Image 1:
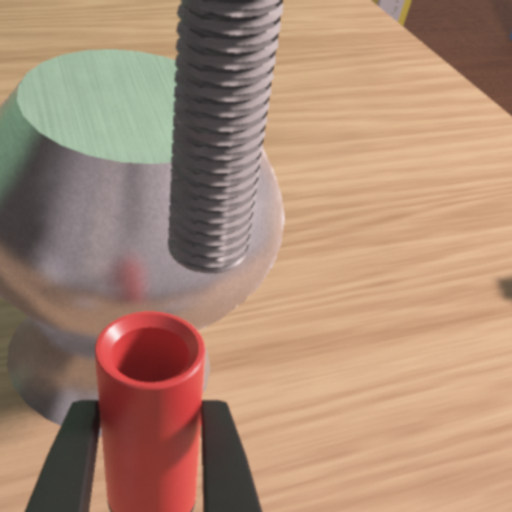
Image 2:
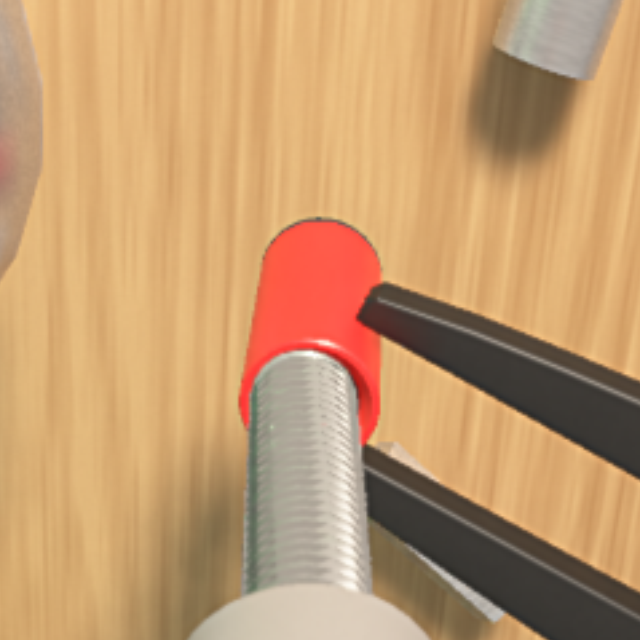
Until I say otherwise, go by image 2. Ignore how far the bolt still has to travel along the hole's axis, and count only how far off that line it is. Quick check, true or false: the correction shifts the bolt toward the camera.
False
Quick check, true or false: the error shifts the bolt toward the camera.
True
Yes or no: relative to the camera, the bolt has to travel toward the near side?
No
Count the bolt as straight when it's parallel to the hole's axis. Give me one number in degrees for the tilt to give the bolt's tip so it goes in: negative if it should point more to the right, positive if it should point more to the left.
-3°
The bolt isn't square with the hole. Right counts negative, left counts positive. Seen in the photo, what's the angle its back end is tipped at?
-3°
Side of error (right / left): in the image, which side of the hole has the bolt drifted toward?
Left
